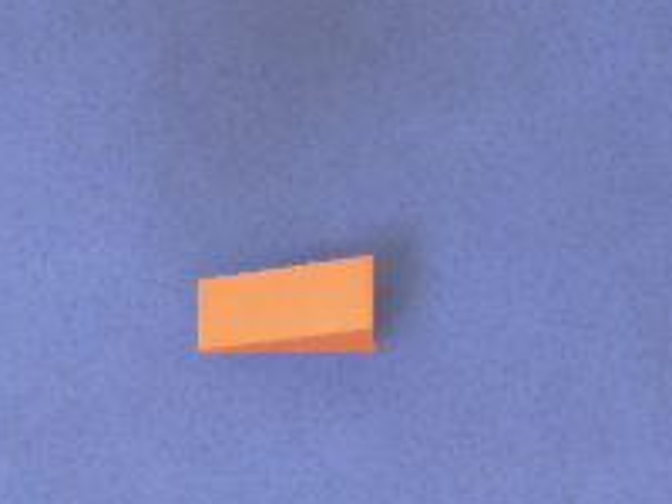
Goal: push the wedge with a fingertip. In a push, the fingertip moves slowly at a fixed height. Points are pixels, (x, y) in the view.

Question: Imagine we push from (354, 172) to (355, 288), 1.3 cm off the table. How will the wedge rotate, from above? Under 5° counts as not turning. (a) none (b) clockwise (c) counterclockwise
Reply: b
